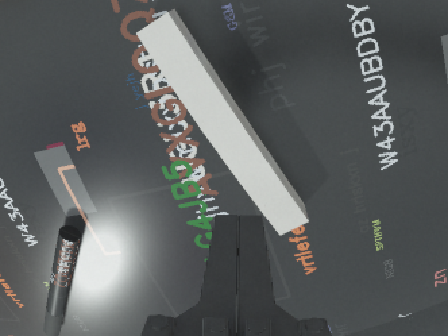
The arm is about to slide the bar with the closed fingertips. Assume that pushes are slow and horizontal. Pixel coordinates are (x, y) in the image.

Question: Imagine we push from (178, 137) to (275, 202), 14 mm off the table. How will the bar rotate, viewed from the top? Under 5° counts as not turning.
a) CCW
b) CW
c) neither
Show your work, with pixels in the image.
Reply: In the image, it goes mostly right.
The center of mass is at (229, 131).
The push's line passes below the center of mass.
Pushing right, below the center of mass, turns it counterclockwise.
Answer: a
